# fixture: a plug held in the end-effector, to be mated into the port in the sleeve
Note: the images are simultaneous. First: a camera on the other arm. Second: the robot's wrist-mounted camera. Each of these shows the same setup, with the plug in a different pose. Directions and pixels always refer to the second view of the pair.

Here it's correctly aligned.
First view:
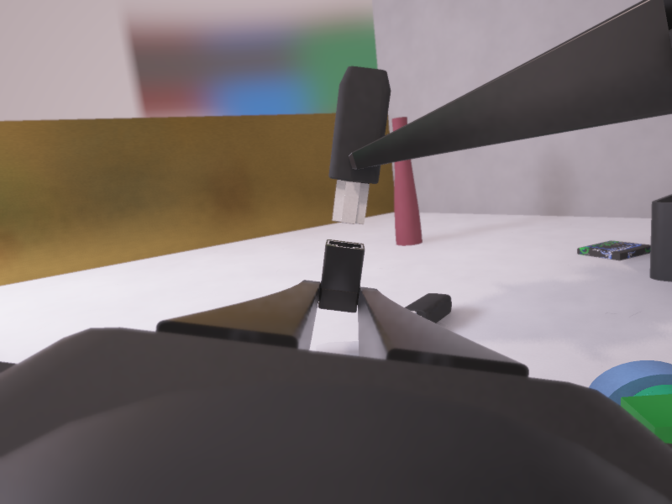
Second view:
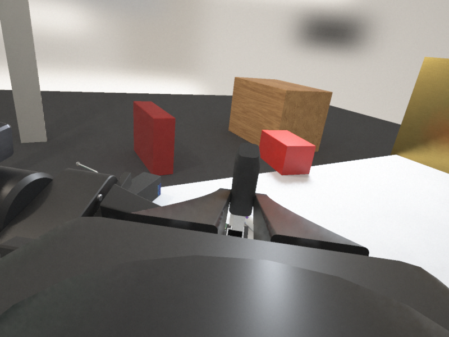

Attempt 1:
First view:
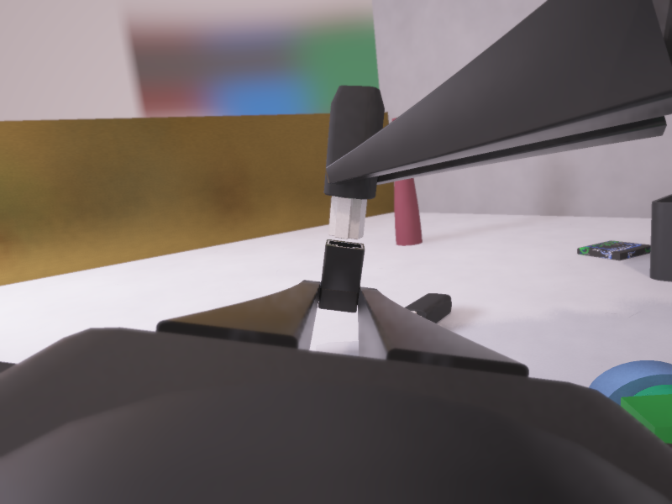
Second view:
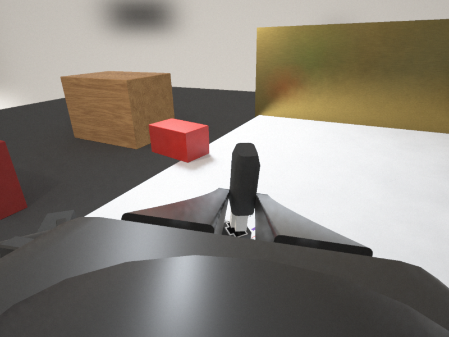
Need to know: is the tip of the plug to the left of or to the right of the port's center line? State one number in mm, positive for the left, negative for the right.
-1.3
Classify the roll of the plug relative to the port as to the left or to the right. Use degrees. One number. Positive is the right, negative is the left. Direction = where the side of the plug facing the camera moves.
-19.5
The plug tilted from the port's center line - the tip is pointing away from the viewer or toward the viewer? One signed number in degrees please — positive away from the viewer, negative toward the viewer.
-0.9
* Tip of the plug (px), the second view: (239, 224)
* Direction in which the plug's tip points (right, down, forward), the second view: [-0.04, 0.82, 0.56]

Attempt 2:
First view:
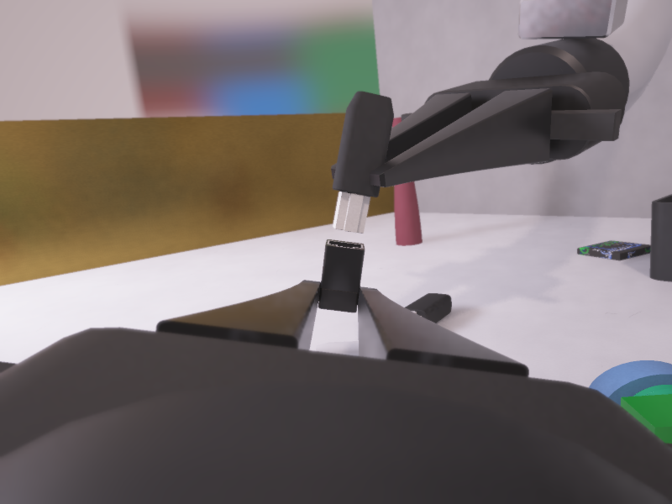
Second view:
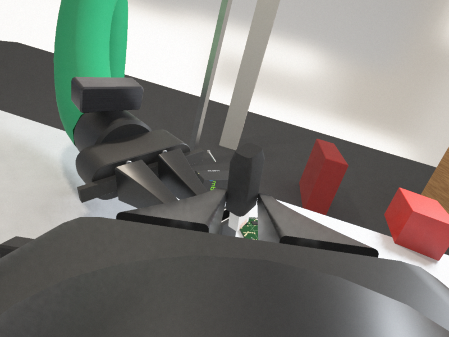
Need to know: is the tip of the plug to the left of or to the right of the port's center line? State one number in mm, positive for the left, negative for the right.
-9.9
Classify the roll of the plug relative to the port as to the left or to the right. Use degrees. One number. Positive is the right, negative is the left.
9.7
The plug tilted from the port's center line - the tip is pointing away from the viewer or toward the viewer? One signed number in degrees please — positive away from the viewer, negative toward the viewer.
4.7
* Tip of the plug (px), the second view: (238, 223)
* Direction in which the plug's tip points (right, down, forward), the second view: [-0.08, 0.81, 0.58]
